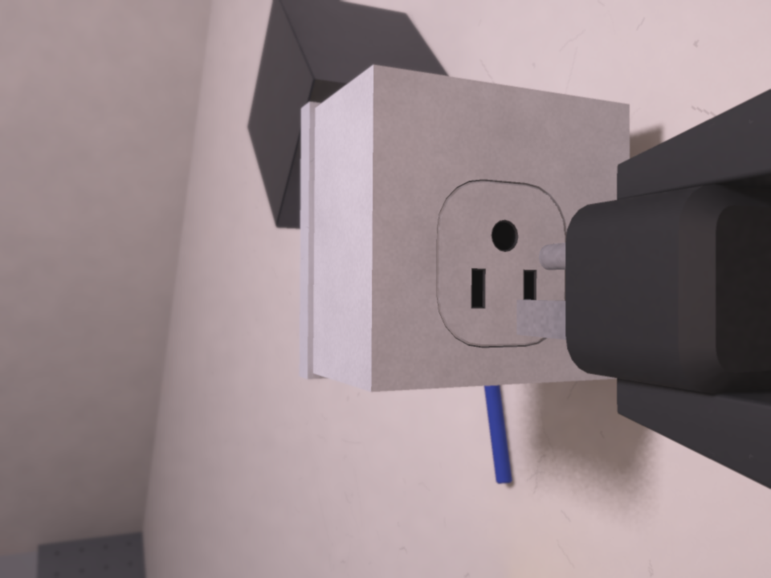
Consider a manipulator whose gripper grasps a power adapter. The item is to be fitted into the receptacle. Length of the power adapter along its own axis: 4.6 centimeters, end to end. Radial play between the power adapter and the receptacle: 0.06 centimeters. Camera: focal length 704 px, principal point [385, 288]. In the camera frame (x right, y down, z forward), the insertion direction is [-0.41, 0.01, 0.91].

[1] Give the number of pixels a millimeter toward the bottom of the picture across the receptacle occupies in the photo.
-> 4.8
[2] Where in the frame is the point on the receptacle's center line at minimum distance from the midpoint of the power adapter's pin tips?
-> [554, 260]
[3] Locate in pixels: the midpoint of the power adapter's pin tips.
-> [547, 289]
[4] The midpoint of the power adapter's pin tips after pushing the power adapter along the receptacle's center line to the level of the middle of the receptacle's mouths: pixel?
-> [498, 289]
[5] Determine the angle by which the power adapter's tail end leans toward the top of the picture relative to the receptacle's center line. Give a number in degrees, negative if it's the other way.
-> -0.3
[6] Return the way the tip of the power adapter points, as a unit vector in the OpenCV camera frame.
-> [-0.41, 0.00, 0.91]
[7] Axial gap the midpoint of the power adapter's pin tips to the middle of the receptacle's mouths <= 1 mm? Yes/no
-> No
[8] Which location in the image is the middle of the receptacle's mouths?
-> [504, 264]
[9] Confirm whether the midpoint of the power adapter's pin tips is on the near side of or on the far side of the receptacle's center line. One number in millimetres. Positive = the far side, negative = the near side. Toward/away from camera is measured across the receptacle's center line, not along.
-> -2
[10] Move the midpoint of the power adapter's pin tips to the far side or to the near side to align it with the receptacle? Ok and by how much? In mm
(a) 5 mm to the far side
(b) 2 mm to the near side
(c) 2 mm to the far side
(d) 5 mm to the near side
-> c
